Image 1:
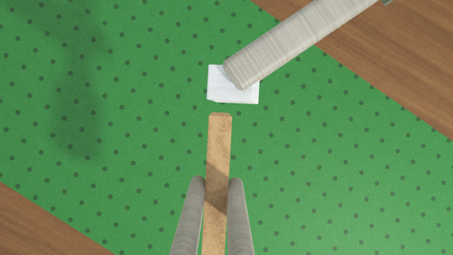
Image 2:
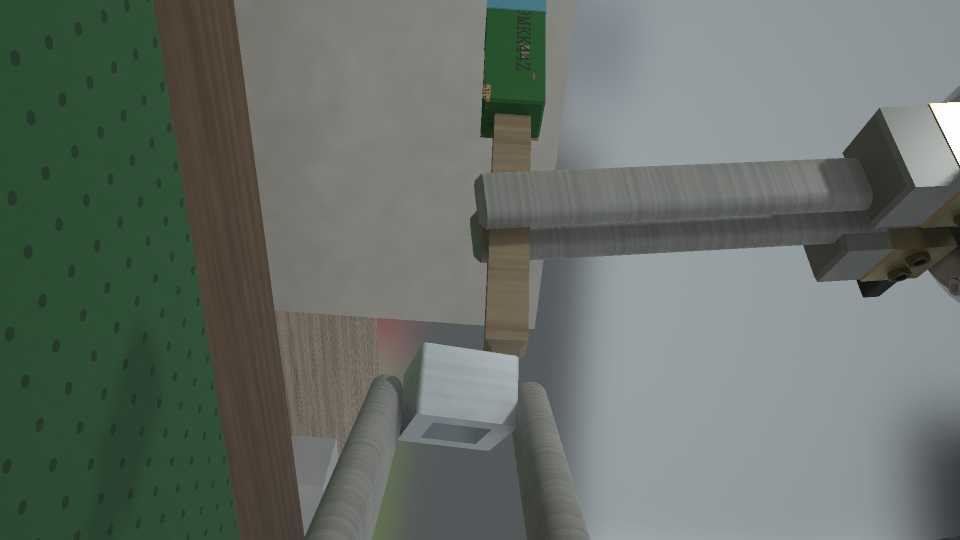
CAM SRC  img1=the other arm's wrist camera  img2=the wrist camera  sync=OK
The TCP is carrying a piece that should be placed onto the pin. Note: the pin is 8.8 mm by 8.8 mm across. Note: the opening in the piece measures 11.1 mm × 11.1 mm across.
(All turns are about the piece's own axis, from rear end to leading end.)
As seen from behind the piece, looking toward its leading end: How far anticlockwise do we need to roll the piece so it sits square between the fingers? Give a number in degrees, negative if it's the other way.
13.6

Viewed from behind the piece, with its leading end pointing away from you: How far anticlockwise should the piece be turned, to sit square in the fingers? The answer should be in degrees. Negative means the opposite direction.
13.6
